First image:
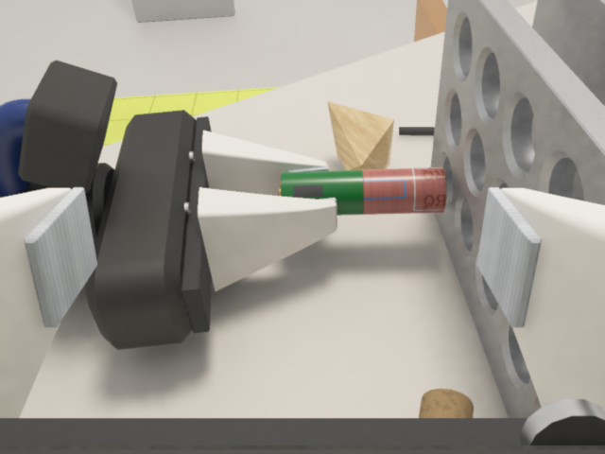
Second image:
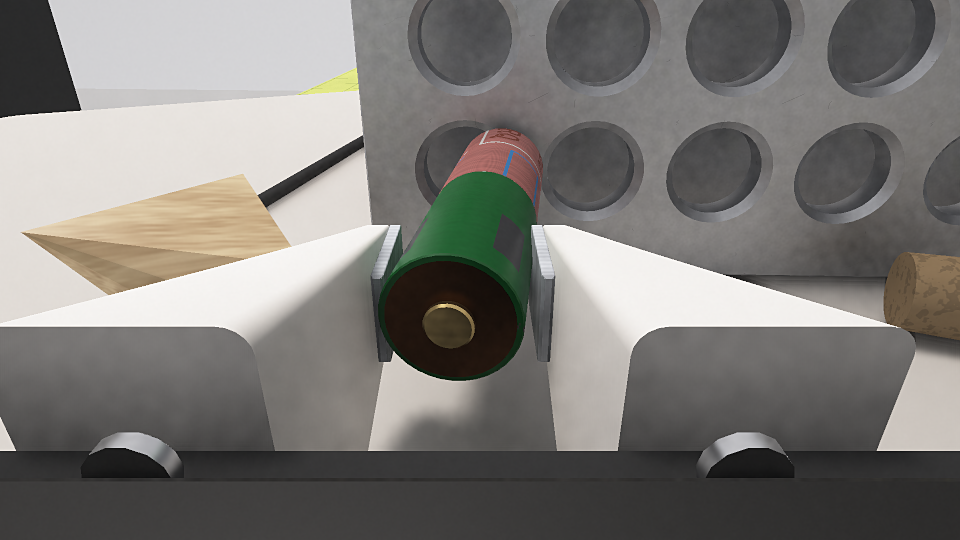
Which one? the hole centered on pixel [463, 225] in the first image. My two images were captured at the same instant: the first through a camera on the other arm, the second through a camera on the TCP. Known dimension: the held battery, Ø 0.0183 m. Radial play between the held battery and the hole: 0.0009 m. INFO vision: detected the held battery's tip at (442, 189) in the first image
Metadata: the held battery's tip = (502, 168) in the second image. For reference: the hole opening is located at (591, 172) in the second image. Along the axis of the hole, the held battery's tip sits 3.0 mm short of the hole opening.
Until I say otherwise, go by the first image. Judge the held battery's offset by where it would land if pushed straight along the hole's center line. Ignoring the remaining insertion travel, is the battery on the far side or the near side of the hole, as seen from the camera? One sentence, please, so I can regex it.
It is on the far side.
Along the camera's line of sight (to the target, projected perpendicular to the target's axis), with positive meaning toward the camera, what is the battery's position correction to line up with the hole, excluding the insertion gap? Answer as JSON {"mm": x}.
{"mm": 14.5}
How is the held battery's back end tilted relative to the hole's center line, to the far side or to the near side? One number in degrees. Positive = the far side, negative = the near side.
4
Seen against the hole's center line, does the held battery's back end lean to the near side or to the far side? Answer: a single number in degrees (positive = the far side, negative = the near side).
4
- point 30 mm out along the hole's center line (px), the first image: (384, 232)
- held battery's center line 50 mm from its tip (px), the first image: (318, 193)
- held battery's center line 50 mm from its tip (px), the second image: (468, 267)
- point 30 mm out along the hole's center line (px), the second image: (614, 221)
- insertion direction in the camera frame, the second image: [0.04, -0.44, 0.90]
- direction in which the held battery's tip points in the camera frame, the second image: [0.13, -0.44, 0.89]
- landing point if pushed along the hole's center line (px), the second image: (502, 165)
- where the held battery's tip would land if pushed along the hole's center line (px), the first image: (450, 189)
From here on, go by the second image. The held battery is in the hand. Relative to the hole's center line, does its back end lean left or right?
left
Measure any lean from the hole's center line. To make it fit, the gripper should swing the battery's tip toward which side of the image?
Left
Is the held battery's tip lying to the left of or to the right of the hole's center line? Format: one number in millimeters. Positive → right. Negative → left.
-19.3
